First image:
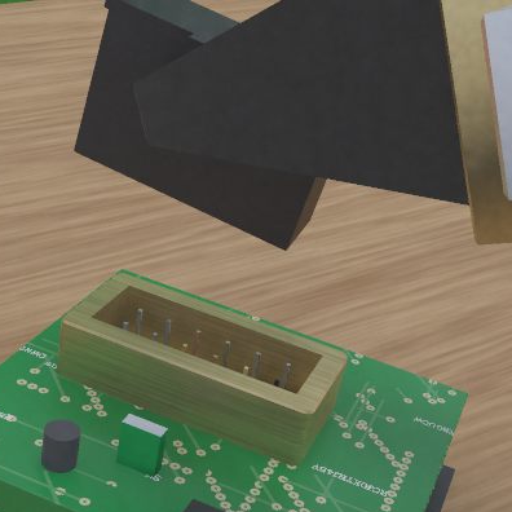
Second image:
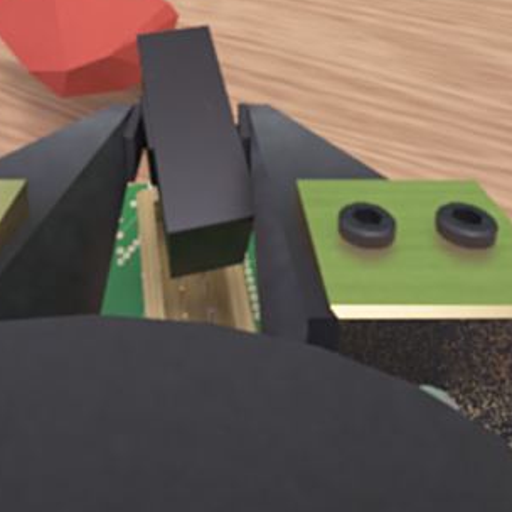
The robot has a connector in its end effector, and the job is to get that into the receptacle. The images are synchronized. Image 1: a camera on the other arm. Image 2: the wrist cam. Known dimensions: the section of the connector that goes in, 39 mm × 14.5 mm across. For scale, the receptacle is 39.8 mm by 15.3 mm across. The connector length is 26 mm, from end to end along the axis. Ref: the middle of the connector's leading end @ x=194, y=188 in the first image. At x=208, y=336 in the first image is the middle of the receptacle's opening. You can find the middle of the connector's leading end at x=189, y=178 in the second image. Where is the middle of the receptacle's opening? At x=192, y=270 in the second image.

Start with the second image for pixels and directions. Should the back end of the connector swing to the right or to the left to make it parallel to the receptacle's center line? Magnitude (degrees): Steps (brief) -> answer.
Leading end at x=189, y=178
20 mm back along its center line: x=190, y=131
If it were straight, that would be at x=187, y=119
The difference has a component of 2.6 px to the right
At about 5.24 px/mm, that's 2.6 / 5.24 = 0.5 mm
Its back end leans asin(0.5 / 20) = 1° that way, so its leading end points to the left
Answer: 1 degree left
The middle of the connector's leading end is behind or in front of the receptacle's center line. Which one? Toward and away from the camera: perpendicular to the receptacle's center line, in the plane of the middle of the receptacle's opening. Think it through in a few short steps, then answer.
The second image: leading end at x=189, y=178, receptacle at x=192, y=270
The first image: leading end at x=194, y=188, receptacle at x=208, y=336
Let g be the gap along the axis, d the offset away from the second image's camera, and s the offset to the right in the second image
s ≈ -0.2 mm
In the second image it looks 18.1 mm out along the axis: 0.42 g + 0.91 d = 18.1
In the first image it looks 24.2 mm out along the axis: 0.86 g + 0.21 d + 0.46 s = 24.2
Solving: g = 26.4 mm, d = 7.7 mm
Answer: behind
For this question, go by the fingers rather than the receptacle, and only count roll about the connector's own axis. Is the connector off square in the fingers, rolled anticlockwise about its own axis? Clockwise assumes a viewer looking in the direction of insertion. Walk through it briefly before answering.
Across its leading end, its midline runs from x=156, y=185 to x=221, y=172
Square in the fingers, that would run from x=155, y=178 to x=222, y=179
So it's rolled about 12° anticlockwise
Answer: yes
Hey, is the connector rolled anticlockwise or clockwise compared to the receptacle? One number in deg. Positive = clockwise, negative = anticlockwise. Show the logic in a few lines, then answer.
Across its leading end, its midline runs from x=156, y=185 to x=221, y=172
Matched to the receptacle, that would run from x=155, y=183 to x=222, y=174
So it's rolled about 3° anticlockwise
Answer: -3
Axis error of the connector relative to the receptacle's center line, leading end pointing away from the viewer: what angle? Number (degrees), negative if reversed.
8
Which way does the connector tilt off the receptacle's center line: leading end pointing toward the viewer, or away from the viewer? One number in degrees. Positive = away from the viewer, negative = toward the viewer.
8
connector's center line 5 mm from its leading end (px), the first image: x=202, y=161
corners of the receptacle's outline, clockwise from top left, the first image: x=90, y=317, x=129, y=285, x=323, y=355, x=296, y=394
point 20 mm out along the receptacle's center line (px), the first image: x=227, y=237
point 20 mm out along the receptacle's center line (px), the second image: x=191, y=227
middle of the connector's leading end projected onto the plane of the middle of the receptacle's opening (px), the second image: x=191, y=239
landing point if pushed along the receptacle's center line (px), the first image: x=171, y=321
